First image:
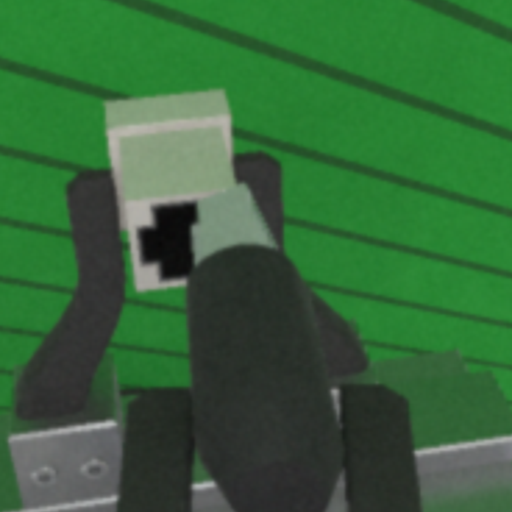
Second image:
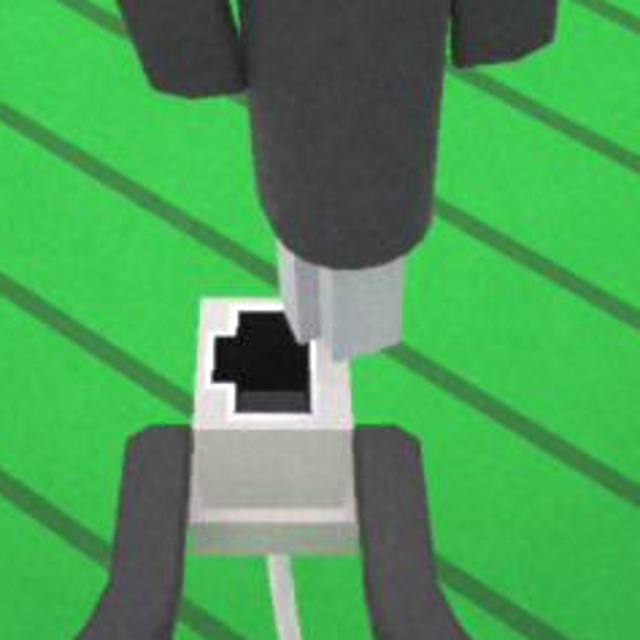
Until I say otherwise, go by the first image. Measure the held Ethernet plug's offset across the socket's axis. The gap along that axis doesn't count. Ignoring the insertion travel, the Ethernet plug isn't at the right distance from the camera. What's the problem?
It's too close to the camera.

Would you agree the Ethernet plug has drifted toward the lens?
Yes

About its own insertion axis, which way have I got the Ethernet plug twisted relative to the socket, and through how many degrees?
Counterclockwise, through 20 degrees.

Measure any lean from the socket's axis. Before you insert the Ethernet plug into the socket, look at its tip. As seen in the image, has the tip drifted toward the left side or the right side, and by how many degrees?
The right side, 3 degrees

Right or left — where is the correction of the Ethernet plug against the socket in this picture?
Left

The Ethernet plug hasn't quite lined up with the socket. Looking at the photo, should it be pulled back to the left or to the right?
It should be pulled back to the left.
